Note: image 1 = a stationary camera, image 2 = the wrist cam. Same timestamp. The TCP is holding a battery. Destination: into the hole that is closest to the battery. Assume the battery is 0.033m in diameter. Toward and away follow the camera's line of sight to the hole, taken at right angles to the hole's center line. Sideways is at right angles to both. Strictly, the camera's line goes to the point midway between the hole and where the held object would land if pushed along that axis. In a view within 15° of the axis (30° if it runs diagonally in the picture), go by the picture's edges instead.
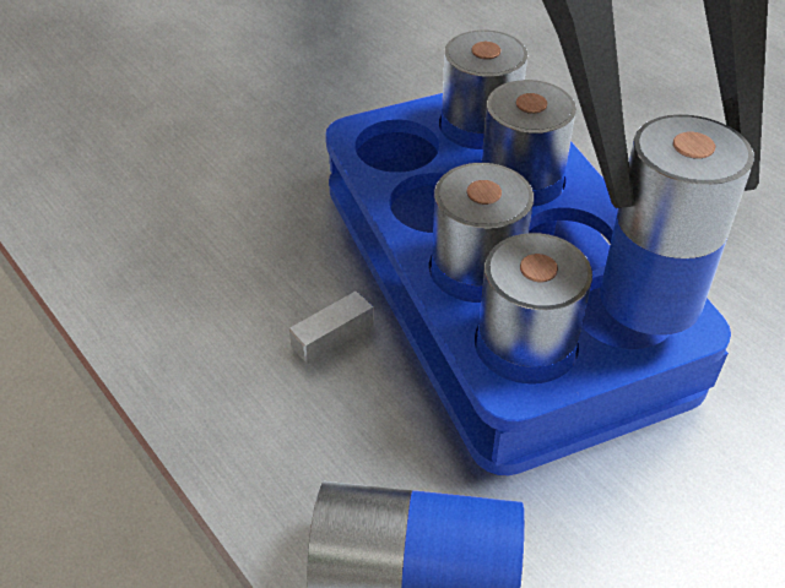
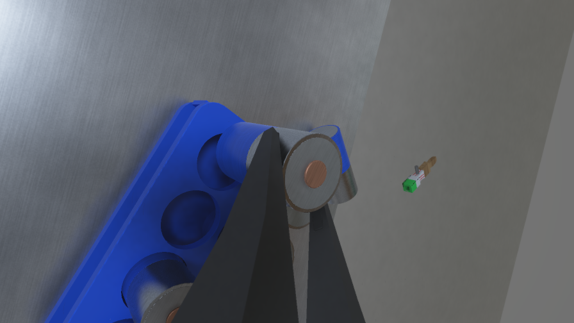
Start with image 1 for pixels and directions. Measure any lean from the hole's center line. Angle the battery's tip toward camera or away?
away

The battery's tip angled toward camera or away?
toward

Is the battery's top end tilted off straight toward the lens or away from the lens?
Away from the lens, 2.0 degrees.

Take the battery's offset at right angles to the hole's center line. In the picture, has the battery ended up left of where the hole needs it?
No

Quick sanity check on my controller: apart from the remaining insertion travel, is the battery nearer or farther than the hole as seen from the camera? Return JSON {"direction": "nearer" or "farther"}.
{"direction": "nearer"}

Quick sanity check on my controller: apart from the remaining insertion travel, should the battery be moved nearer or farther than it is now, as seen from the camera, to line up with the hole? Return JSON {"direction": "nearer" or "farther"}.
{"direction": "farther"}
